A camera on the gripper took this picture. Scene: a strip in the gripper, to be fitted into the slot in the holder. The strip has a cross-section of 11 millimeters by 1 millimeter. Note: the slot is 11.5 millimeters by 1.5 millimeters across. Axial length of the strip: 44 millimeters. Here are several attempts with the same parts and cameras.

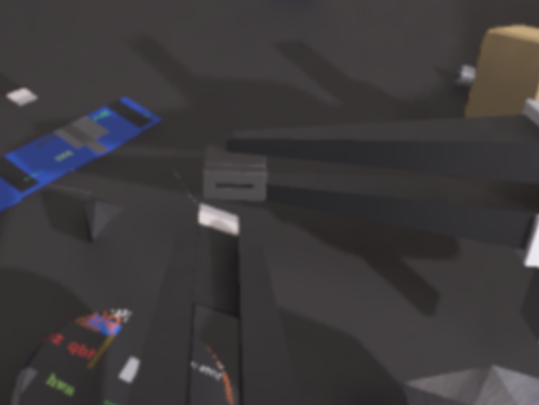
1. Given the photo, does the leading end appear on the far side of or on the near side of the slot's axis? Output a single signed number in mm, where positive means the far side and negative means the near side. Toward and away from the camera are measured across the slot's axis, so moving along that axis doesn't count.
-0.2
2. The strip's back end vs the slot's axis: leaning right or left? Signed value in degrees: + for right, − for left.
1.6
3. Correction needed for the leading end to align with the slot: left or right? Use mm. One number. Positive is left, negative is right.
-4.0
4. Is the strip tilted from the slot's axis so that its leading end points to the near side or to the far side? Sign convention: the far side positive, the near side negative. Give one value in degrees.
-0.6
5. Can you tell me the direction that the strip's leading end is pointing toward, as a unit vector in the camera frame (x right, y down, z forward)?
[0.03, -0.47, 0.88]

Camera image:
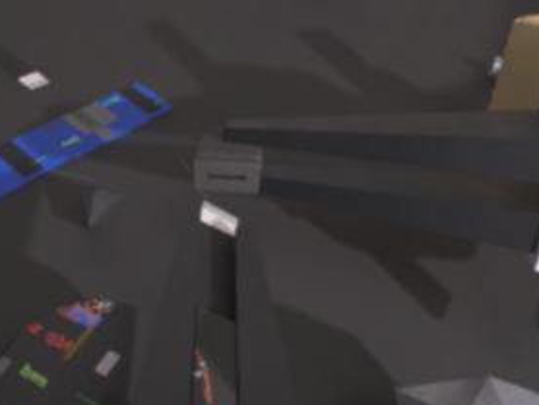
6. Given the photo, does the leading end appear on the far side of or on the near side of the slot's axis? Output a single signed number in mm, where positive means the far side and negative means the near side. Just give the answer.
4.6
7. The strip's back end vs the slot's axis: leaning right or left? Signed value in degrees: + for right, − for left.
4.0
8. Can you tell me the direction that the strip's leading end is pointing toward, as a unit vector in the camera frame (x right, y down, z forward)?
[0.06, -0.48, 0.88]

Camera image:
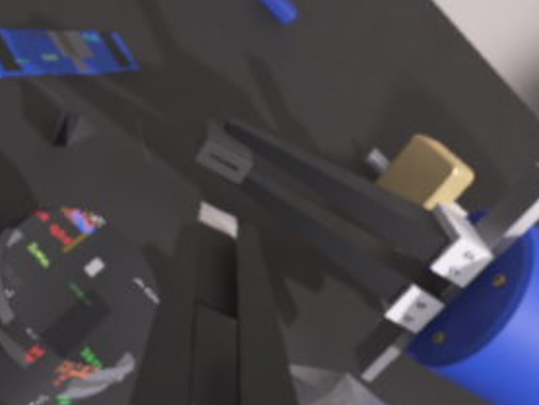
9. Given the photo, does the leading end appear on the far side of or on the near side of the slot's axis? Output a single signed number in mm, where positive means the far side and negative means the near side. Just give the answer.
-7.5
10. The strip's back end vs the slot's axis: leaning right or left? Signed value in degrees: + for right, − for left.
-0.1
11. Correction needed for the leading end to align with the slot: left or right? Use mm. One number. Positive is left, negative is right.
-1.3
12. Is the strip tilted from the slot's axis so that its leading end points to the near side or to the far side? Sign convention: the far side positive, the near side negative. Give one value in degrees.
0.0
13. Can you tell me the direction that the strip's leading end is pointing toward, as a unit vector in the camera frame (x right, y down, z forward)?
[0.03, -0.47, 0.88]

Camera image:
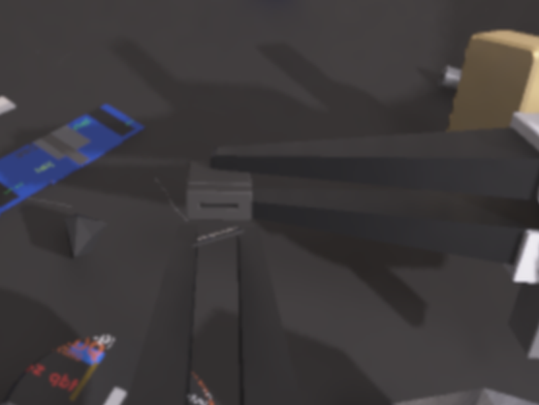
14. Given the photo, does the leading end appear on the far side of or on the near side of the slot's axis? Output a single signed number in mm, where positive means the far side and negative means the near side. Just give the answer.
2.6
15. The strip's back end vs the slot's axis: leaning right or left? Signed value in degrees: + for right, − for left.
0.0
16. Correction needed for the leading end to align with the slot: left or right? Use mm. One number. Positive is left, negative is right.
0.1
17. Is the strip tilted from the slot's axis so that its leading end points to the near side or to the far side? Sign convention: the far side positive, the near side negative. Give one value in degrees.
29.6
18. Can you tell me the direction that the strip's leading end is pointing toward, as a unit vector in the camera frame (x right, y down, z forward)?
[0.02, 0.03, 1.00]

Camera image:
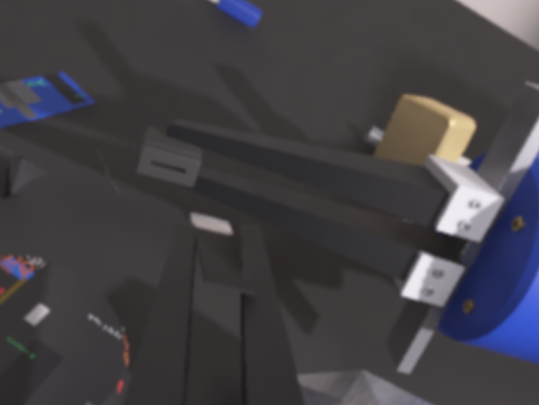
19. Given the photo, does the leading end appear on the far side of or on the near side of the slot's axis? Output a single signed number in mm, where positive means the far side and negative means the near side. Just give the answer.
3.6
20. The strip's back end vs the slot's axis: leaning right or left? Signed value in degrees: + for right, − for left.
4.4
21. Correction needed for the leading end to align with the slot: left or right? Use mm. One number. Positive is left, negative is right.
13.0
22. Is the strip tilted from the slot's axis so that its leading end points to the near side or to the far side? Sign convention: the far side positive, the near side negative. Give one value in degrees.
6.6
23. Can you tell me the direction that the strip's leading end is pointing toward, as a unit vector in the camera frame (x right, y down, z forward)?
[-0.09, -0.31, 0.95]

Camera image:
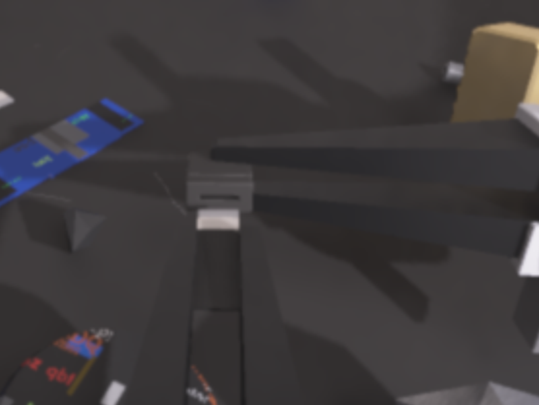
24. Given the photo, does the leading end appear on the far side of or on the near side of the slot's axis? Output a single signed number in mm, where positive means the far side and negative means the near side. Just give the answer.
0.0
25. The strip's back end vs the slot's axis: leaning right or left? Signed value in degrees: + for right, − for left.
0.0
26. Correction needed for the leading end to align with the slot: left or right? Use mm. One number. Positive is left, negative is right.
0.0
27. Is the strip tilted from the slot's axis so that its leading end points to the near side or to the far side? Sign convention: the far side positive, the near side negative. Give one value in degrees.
0.0
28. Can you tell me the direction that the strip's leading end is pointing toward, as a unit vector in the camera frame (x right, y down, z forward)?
[0.03, -0.47, 0.88]
